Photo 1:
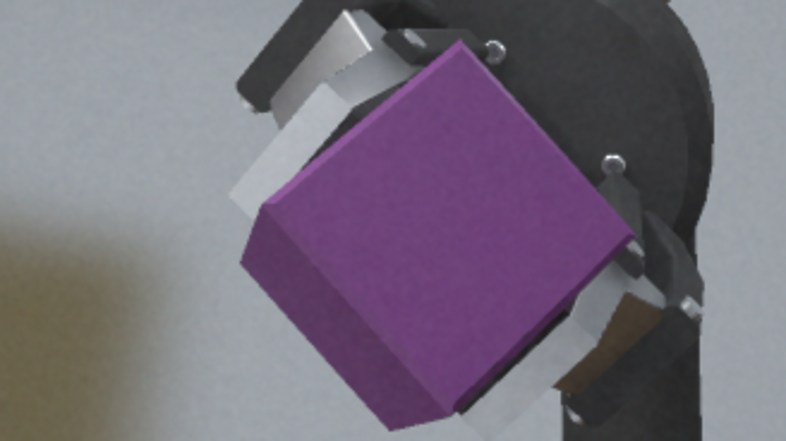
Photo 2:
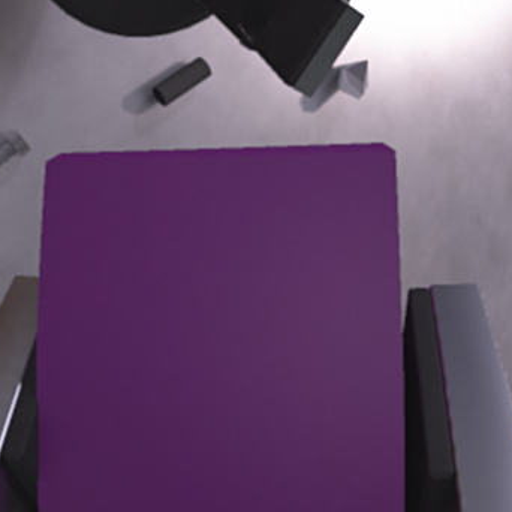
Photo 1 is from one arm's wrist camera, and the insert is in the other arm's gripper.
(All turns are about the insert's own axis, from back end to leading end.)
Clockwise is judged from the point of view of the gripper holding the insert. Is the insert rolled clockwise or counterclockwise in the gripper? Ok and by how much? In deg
Counterclockwise, 4°

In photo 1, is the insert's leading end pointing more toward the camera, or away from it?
Toward

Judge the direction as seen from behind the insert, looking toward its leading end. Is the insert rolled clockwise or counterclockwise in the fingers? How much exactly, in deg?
Counterclockwise, 4°

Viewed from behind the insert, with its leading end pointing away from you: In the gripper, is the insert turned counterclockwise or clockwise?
Counterclockwise

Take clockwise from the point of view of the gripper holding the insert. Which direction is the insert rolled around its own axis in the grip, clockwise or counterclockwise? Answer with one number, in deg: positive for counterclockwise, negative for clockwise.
4
